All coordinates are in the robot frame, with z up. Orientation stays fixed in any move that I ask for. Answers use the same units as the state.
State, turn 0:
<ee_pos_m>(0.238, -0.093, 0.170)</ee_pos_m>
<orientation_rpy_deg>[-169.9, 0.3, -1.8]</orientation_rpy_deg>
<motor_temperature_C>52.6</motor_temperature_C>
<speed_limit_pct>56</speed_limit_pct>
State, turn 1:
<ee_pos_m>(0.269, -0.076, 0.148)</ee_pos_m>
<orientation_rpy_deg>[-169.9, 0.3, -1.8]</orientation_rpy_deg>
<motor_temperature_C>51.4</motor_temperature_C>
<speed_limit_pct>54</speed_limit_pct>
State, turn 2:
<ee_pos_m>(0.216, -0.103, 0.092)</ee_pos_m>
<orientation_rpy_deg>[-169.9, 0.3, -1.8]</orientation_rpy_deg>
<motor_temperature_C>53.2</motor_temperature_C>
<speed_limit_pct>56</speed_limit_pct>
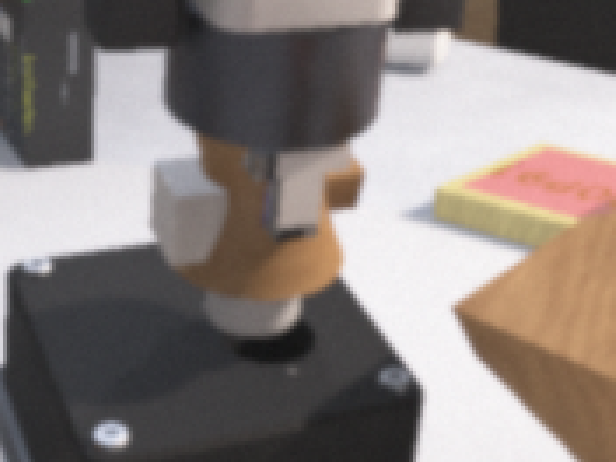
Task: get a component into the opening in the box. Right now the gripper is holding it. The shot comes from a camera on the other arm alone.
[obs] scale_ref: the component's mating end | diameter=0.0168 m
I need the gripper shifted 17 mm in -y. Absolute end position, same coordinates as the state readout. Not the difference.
(0.216, -0.120, 0.092)
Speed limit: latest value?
56%
